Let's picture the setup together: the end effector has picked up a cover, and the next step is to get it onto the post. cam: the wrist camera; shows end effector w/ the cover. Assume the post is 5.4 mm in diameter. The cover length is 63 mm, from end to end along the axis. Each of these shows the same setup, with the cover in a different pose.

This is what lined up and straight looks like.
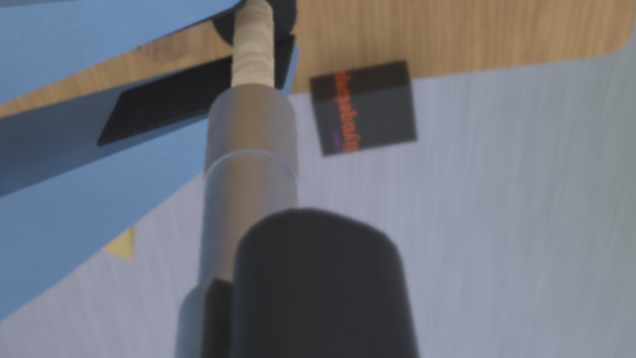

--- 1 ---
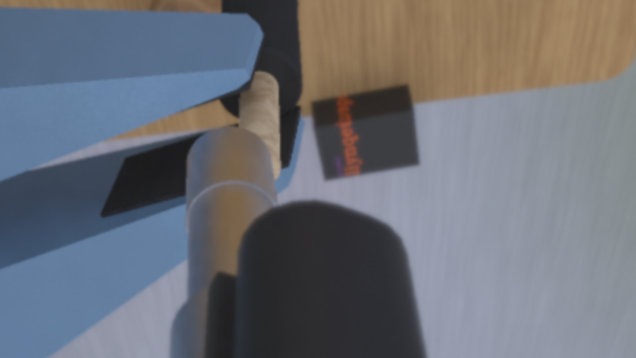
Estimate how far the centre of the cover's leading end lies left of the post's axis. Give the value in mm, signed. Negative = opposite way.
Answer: 3.7

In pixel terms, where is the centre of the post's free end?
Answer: [258, 169]

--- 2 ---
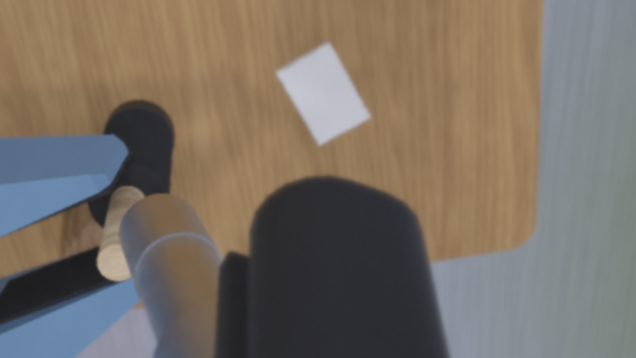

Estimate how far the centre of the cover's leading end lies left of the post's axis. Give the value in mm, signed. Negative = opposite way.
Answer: -4.9

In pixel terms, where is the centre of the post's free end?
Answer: [117, 263]

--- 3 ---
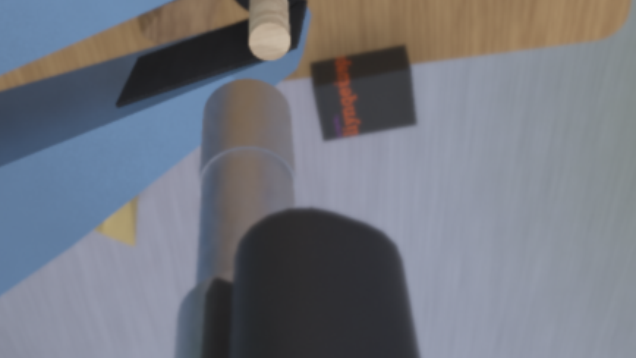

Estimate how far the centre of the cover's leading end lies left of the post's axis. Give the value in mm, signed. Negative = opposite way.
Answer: 2.9

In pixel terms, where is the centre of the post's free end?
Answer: [269, 42]

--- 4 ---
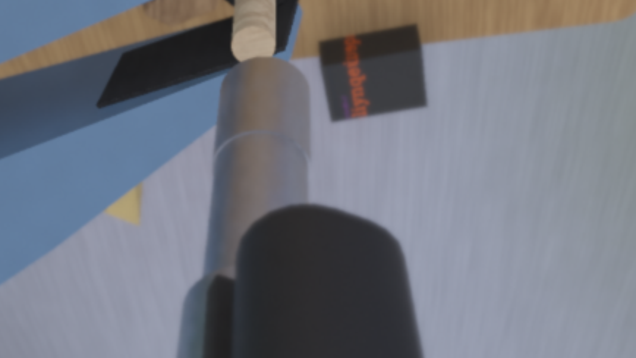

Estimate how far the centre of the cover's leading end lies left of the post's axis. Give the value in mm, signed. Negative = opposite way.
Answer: -1.6

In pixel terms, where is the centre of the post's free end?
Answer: [253, 46]

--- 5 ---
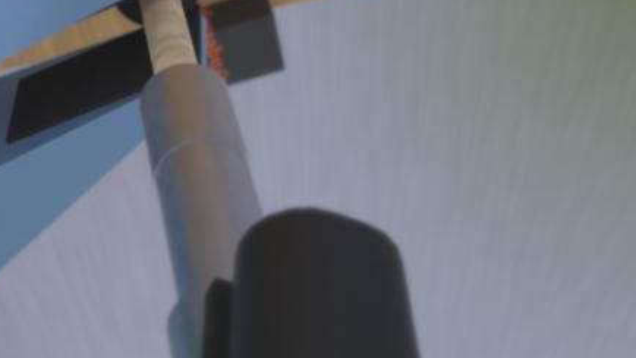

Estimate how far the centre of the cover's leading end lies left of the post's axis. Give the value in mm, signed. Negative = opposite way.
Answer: -0.1

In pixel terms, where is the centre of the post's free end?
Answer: [176, 70]

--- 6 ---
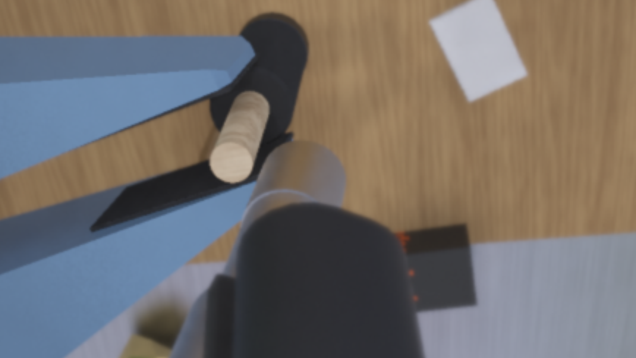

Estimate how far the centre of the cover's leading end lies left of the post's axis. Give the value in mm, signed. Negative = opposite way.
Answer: -9.2

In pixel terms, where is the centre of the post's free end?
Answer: [231, 162]
